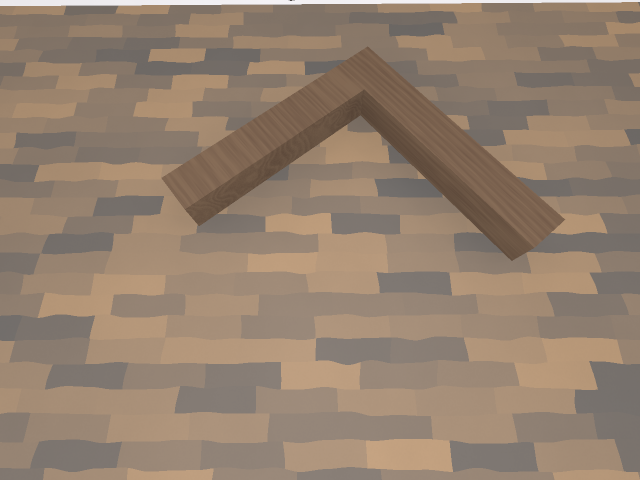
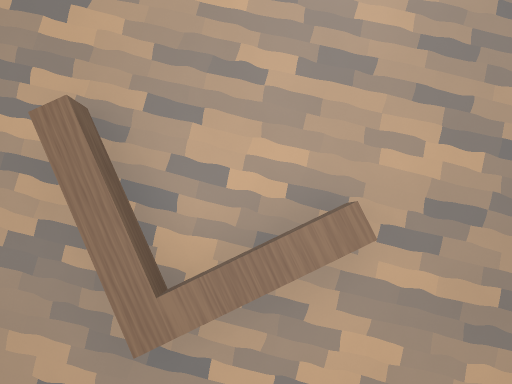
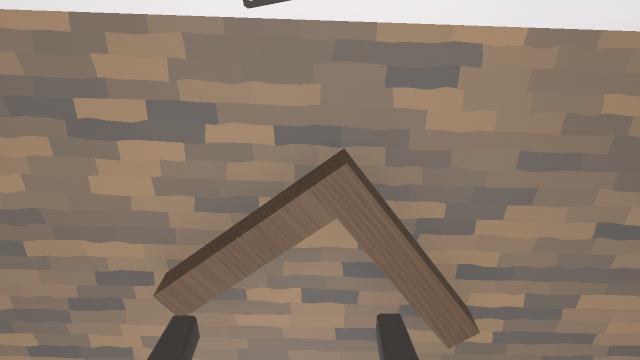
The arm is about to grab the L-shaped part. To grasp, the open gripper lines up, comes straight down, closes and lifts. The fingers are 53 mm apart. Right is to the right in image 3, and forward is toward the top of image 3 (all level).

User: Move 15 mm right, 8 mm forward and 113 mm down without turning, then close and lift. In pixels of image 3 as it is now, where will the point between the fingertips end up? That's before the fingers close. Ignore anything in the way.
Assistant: [328, 160]

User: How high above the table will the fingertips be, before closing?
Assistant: 6 mm

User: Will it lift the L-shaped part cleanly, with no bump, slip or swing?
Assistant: No.
